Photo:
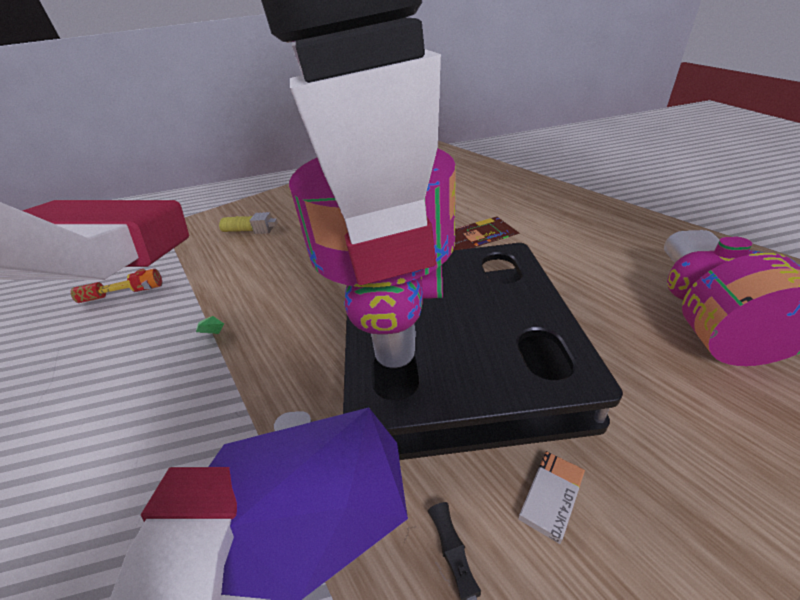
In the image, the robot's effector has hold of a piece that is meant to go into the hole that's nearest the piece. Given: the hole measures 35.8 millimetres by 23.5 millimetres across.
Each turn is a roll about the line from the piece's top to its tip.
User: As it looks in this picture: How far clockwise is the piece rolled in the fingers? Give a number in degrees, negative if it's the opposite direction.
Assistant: 16

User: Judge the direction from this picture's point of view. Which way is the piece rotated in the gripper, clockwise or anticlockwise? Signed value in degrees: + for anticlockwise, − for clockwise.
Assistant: -16

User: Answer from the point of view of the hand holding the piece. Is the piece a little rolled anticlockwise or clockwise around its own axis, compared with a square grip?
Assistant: clockwise

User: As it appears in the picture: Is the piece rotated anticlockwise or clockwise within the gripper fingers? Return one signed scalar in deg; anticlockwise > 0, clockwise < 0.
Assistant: -16
